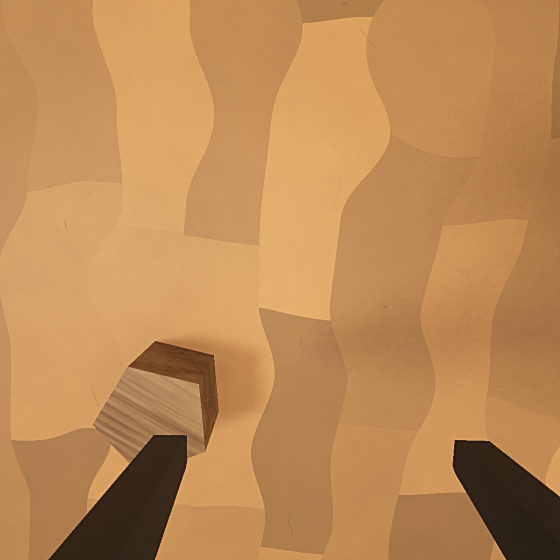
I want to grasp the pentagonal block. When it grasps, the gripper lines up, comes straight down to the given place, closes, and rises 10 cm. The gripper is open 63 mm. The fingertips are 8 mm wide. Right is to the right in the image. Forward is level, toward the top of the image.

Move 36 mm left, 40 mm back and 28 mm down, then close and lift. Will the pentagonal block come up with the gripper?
No
